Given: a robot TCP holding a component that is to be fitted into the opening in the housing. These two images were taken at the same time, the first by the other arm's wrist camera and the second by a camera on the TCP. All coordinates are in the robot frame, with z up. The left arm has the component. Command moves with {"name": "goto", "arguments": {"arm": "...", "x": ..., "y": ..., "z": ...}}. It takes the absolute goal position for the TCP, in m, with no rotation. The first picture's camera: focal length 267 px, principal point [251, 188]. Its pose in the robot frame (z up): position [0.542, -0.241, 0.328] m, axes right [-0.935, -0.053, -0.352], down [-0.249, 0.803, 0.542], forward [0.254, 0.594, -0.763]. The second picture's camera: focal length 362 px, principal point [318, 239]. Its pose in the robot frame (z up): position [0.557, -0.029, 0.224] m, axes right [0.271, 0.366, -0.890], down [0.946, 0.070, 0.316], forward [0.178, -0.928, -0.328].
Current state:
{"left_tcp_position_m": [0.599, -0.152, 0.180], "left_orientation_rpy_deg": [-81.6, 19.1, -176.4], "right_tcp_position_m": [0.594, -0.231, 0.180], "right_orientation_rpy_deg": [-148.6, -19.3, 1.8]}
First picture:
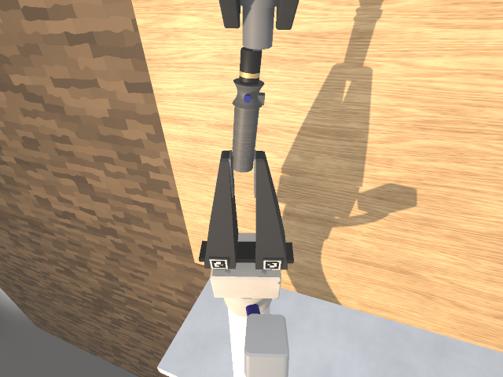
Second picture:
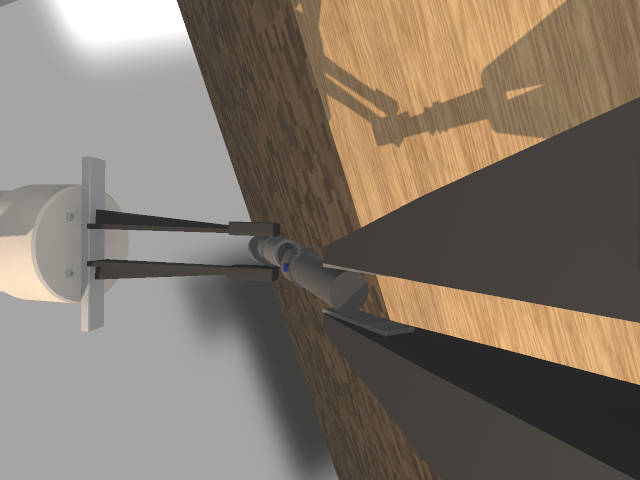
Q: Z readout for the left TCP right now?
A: 0.180

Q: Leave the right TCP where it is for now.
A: {"name": "goto", "arguments": {"arm": "right", "x": 0.594, "y": -0.231, "z": 0.180}}

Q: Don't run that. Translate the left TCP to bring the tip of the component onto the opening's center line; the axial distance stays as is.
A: {"name": "goto", "arguments": {"arm": "left", "x": 0.596, "y": -0.152, "z": 0.179}}
